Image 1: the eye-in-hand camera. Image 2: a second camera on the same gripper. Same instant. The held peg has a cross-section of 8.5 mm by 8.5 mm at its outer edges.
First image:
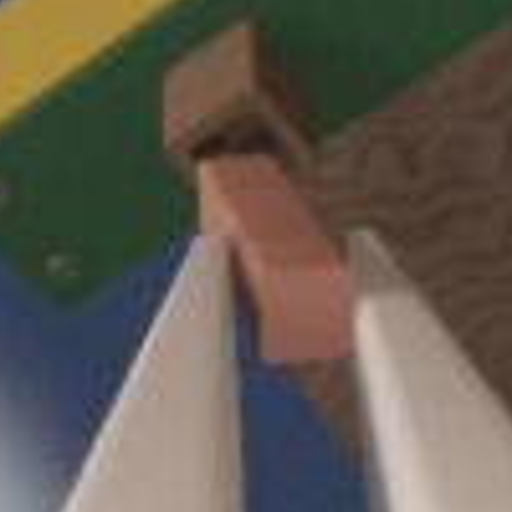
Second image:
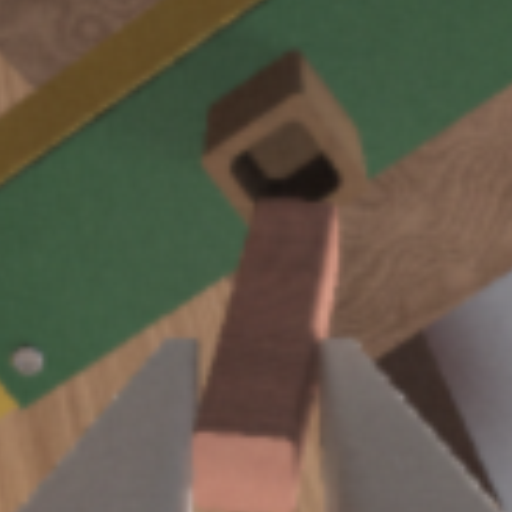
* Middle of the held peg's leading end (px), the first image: (238, 194)
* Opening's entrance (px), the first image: (243, 158)
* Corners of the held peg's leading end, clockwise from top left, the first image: (197, 159), (276, 152), (278, 228), (200, 235)
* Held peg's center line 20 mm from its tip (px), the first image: (273, 254)
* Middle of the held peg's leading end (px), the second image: (296, 236)
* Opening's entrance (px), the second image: (285, 174)
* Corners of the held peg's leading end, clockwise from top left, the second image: (254, 197), (339, 202), (338, 273), (255, 268)
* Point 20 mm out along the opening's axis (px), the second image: (289, 240)
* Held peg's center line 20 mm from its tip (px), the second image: (269, 356)
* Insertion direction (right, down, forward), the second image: [0.00, -0.28, 0.96]
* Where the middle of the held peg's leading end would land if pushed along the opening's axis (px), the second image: (294, 194)
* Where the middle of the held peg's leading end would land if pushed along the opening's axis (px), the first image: (235, 140)
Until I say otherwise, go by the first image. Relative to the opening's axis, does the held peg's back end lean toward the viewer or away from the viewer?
Toward
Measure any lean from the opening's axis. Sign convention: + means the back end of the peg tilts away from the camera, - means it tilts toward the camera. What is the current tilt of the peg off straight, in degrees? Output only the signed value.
-11.7
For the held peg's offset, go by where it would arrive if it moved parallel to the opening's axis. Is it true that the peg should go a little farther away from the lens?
Yes
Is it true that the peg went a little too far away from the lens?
No
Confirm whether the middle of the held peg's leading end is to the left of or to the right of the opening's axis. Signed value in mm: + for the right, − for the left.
-1
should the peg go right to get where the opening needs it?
yes
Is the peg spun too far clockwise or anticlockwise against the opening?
clockwise
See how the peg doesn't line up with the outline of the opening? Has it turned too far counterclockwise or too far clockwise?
clockwise
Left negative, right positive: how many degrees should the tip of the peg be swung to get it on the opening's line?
8.7°
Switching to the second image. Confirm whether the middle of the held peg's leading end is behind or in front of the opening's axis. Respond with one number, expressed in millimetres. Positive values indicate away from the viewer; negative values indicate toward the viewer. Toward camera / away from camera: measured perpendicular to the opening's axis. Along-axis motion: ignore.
2
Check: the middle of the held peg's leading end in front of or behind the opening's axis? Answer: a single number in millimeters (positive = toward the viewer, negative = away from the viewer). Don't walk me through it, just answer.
-2
